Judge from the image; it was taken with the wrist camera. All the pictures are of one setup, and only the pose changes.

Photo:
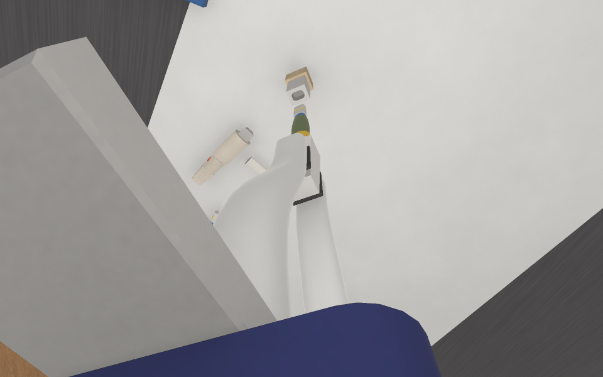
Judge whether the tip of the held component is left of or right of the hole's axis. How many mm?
1.8 mm right

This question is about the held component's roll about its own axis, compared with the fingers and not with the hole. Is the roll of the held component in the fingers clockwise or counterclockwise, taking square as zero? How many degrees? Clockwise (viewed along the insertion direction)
0 degrees

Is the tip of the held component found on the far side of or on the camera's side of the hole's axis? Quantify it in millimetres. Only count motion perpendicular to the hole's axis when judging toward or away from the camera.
3.3 mm to the far side

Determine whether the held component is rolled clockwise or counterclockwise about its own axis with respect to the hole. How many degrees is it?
0 degrees

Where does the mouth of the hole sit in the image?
(298, 95)

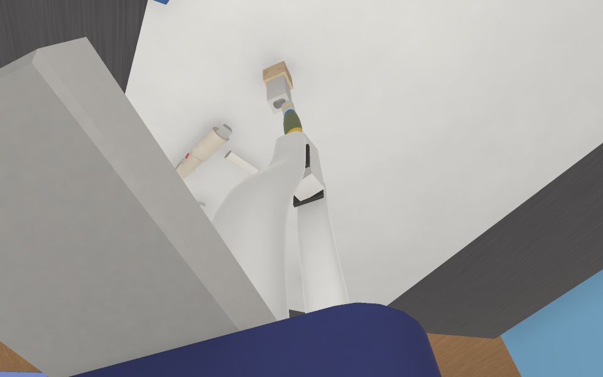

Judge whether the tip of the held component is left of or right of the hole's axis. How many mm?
4.2 mm right

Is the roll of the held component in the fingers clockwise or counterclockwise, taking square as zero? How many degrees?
13 degrees counterclockwise

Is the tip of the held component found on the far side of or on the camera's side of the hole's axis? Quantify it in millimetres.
1.4 mm to the camera's side

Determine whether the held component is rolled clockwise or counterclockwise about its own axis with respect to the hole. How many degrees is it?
12 degrees counterclockwise

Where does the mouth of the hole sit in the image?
(279, 103)

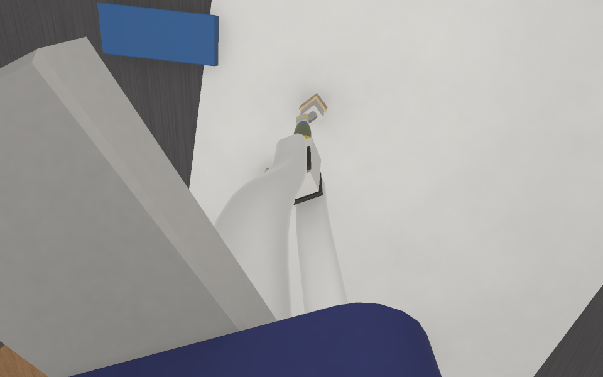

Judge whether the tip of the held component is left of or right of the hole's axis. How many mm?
4.3 mm left

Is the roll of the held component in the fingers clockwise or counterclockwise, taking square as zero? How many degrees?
0 degrees

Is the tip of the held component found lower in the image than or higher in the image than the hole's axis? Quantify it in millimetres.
2.6 mm higher

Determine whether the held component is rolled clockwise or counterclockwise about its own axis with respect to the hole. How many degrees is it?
16 degrees clockwise

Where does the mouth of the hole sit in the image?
(311, 117)

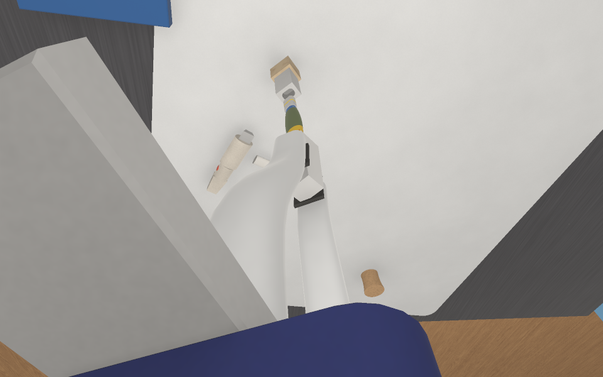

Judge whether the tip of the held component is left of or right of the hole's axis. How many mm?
0.3 mm left

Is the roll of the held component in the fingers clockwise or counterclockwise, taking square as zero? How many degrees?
20 degrees counterclockwise

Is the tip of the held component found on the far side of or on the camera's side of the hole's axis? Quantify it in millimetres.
1.5 mm to the camera's side

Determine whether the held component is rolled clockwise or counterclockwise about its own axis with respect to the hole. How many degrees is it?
7 degrees counterclockwise

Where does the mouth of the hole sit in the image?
(288, 94)

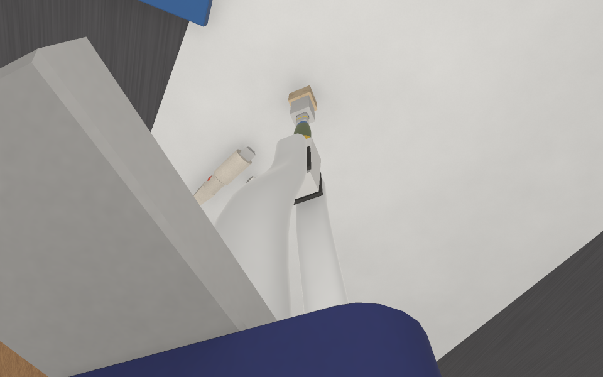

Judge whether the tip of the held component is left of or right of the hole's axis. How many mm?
0.0 mm

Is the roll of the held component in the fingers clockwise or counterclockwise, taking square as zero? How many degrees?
0 degrees

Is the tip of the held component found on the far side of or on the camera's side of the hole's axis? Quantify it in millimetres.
0.0 mm

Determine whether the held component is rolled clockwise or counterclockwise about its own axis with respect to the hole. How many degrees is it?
0 degrees

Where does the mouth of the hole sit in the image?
(302, 117)

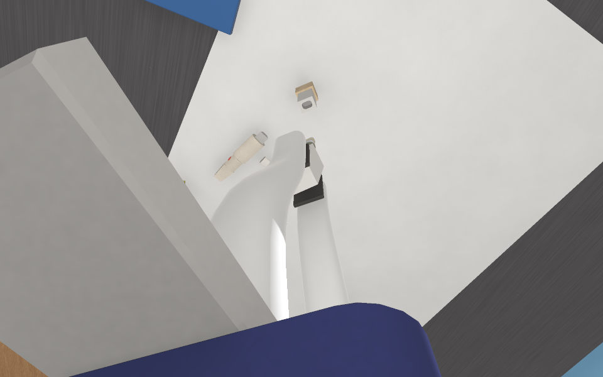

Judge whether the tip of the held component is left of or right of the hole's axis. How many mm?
0.6 mm right

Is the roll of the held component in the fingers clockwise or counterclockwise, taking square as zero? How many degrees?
4 degrees counterclockwise

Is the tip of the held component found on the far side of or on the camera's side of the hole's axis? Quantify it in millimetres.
4.6 mm to the far side

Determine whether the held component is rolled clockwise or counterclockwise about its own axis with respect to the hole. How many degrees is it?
4 degrees counterclockwise

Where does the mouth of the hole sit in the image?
(307, 104)

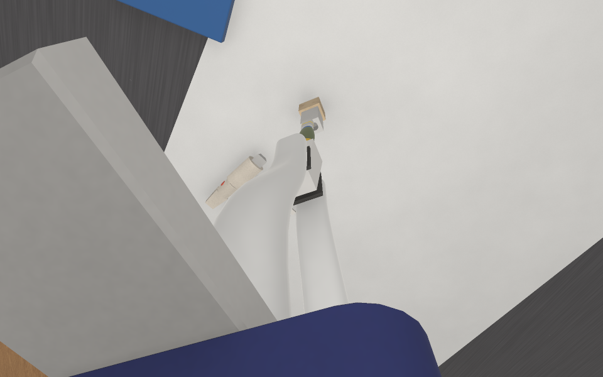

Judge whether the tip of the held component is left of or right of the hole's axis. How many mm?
2.5 mm left

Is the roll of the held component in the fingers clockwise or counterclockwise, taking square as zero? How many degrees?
0 degrees

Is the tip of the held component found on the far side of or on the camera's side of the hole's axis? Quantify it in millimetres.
6.5 mm to the camera's side

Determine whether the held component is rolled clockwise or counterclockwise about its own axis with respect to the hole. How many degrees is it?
0 degrees

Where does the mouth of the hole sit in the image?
(311, 127)
